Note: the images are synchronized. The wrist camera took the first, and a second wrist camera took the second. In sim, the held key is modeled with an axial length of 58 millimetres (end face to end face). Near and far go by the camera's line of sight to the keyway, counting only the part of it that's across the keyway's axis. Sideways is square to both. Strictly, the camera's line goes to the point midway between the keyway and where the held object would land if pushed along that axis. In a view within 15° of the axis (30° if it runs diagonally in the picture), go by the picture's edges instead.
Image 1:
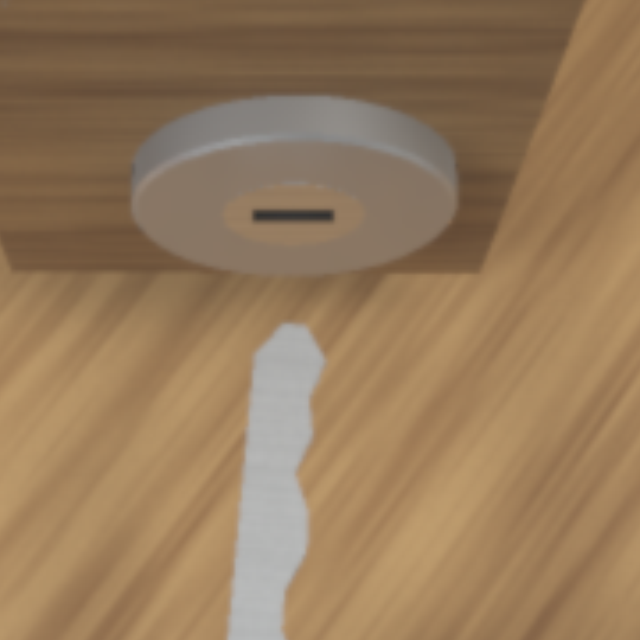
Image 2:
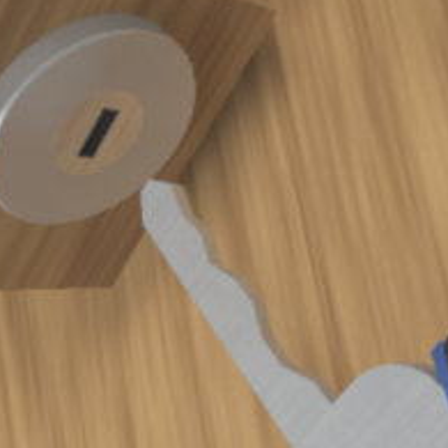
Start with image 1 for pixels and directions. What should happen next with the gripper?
Swing the held key's rear end 5 degrees right, pivoting on its leading end. Shift the held key 1.4 mm to the near side. Then guide it straight in.
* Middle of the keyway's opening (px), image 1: (293, 215)
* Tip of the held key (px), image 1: (294, 328)
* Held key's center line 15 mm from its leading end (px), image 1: (279, 498)
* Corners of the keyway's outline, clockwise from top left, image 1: (253, 208), (335, 208), (333, 221), (253, 221)
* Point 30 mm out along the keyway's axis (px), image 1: (296, 556)
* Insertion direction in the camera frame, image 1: [0.00, -0.96, 0.29]
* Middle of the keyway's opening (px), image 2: (98, 133)
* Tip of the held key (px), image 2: (150, 186)
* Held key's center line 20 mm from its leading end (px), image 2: (247, 324)
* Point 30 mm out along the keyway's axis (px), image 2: (247, 313)
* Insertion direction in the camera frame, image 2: [-0.55, -0.56, 0.62]
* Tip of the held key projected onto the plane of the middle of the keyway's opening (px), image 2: (107, 134)
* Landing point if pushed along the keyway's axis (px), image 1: (293, 222)
